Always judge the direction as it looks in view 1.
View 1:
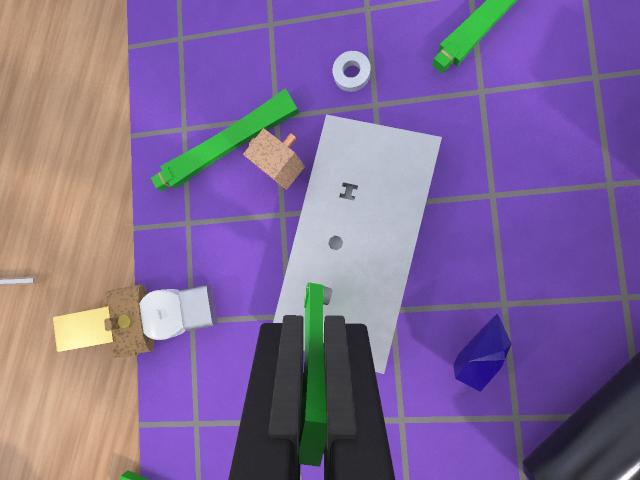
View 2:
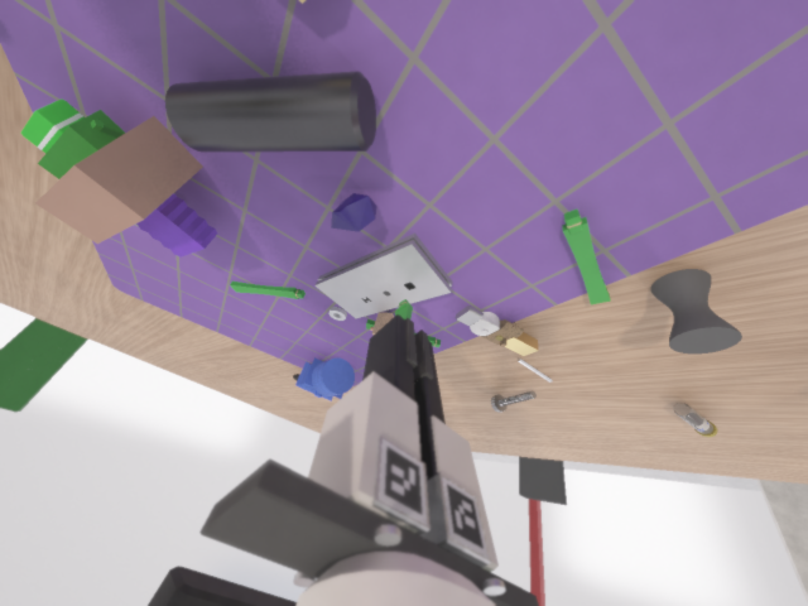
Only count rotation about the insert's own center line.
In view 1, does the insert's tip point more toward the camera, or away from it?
Away

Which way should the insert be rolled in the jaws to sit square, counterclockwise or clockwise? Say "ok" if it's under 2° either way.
Counterclockwise
